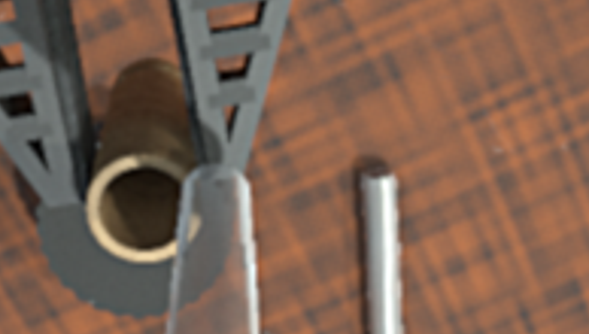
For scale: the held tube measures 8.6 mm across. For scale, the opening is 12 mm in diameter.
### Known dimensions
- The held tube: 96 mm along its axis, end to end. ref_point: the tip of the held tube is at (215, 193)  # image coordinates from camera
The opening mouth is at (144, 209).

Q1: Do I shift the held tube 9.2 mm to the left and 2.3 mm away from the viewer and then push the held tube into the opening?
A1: No. Swing the held tube's tail end 2.4 degrees to the right, pivoting on its leading end. Then make that move, and guide it straight in.
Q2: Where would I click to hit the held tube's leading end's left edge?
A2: (185, 193)
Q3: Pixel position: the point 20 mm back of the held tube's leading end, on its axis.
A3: (214, 253)
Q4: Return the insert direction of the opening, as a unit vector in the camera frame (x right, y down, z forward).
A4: [0.03, -0.31, 0.95]
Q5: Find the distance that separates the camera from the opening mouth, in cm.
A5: 13.7 cm
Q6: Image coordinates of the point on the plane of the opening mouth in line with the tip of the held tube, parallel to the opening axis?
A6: (215, 192)
